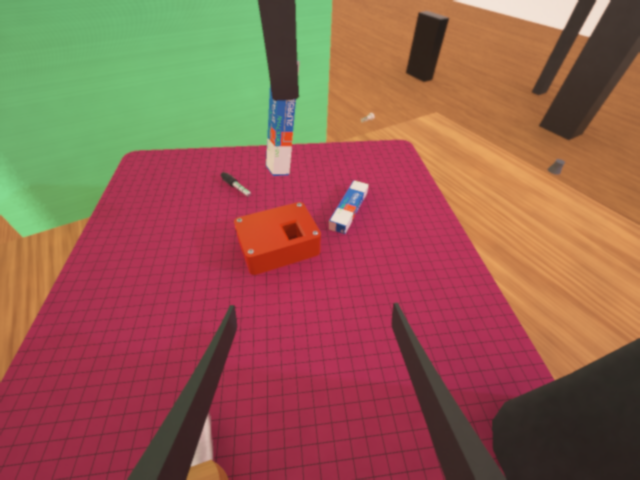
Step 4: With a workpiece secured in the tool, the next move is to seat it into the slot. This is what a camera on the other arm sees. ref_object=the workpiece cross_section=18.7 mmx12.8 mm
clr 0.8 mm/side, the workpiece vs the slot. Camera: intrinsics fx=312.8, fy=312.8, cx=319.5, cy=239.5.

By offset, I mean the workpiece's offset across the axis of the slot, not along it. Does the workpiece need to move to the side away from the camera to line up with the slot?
Yes
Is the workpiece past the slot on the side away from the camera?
No
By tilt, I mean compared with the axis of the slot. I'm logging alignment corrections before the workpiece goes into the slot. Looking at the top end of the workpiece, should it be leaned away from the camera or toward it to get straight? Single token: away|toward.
toward
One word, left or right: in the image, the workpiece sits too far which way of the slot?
left
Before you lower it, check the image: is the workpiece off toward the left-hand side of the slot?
Yes
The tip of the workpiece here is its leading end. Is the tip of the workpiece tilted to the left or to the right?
The tip is tilted to the left.
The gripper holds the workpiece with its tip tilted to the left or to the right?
The tip is tilted to the left.
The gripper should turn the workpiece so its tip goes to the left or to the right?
So the tip goes to the right.
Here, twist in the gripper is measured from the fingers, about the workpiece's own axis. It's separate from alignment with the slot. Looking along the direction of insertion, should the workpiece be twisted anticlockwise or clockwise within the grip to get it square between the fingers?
clockwise
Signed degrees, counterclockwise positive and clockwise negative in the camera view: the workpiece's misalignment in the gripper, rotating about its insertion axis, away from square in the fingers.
15°
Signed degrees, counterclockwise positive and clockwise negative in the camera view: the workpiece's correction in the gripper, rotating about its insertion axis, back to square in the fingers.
-15°
